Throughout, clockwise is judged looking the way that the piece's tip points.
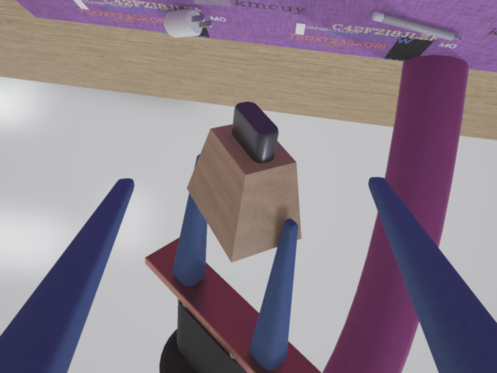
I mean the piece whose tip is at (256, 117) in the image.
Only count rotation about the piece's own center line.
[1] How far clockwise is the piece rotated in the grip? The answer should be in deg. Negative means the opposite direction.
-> -16
